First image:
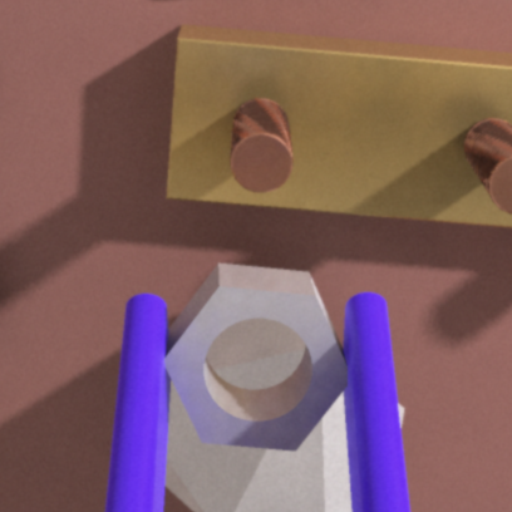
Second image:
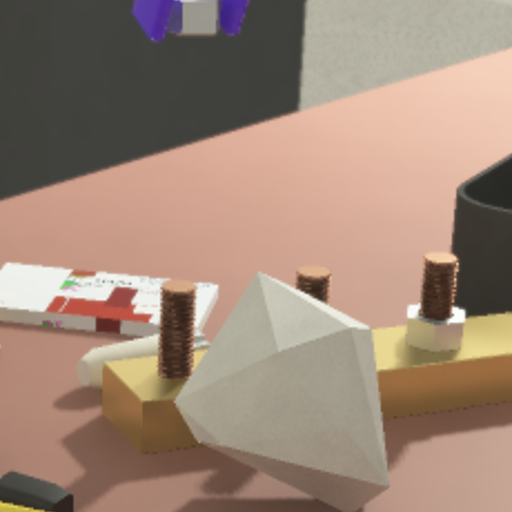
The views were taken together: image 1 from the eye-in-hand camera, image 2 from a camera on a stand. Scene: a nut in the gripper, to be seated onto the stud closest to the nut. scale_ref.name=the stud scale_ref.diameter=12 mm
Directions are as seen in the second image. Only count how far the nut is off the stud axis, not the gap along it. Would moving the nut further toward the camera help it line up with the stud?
No

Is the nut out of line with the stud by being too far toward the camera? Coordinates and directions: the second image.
Yes

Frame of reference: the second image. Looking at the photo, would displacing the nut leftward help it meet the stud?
No

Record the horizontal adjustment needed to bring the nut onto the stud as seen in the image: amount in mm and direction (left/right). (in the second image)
1.1 mm right

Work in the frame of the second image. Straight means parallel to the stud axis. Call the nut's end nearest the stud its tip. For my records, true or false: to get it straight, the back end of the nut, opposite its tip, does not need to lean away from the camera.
True

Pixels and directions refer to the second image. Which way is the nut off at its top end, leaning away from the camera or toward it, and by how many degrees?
Away from the camera, 5°

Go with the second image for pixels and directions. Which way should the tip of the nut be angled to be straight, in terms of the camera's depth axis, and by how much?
Away from the camera, 5°
